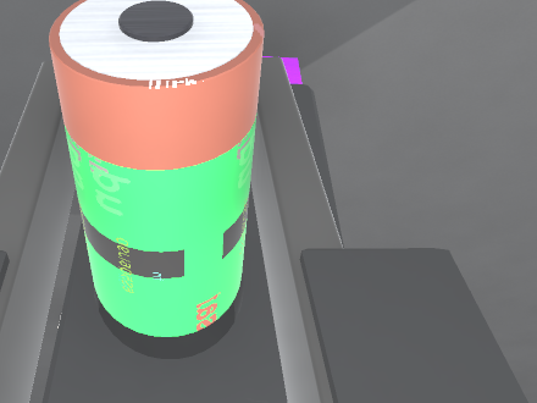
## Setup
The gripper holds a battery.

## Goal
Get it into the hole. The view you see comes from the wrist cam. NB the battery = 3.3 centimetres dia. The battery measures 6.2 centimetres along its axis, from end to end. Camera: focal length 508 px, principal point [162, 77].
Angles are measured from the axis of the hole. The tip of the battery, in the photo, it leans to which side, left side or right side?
right
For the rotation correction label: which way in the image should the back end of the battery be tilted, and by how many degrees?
Right, 4°
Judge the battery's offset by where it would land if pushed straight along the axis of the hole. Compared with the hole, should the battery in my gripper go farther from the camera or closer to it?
It should go farther from the camera.
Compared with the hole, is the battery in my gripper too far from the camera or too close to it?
It's too close to the camera.
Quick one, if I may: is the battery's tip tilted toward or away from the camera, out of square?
Toward
